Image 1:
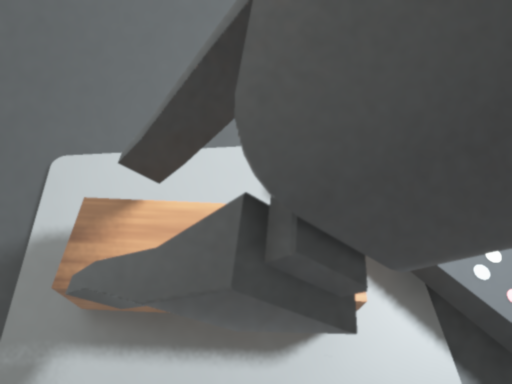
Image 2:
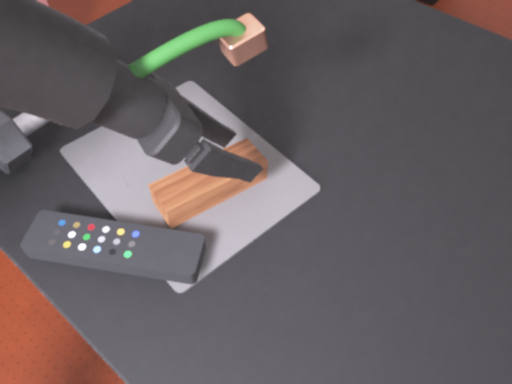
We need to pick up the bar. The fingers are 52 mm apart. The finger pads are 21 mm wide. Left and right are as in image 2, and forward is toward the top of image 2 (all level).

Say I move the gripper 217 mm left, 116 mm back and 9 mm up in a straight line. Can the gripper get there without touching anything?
Yes.
